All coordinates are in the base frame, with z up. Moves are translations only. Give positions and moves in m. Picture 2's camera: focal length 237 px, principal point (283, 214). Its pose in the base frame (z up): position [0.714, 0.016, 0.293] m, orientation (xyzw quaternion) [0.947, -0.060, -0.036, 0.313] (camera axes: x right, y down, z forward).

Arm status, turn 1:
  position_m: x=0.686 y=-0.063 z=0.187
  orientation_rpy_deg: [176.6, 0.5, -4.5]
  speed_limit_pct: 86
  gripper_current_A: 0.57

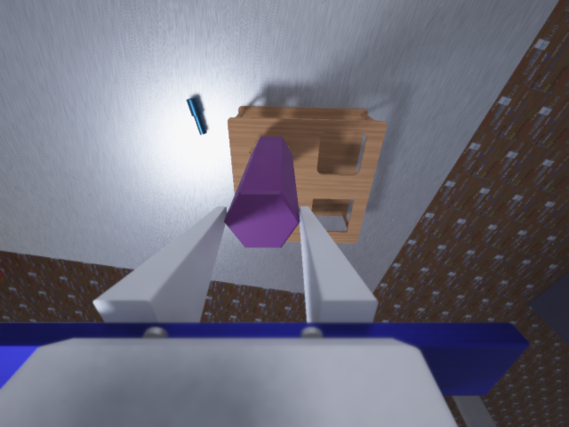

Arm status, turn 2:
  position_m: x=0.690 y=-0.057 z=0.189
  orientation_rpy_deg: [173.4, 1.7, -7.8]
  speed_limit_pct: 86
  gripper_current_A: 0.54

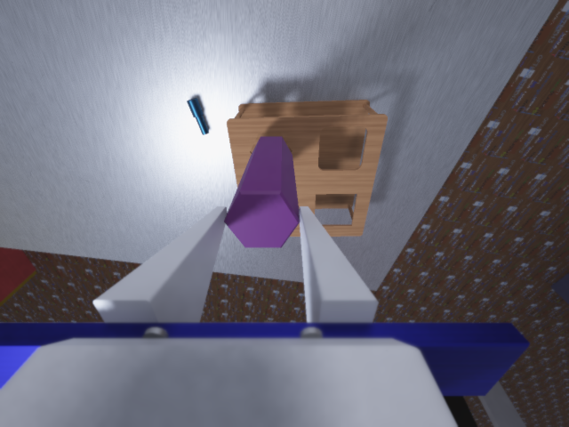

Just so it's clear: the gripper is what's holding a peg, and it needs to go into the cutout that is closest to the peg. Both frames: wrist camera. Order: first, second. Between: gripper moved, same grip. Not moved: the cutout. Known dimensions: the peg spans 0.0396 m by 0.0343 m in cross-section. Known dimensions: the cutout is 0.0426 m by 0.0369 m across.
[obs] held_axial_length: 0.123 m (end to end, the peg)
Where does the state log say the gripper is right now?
x=0.690 y=-0.057 z=0.189

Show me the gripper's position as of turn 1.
x=0.686 y=-0.063 z=0.187
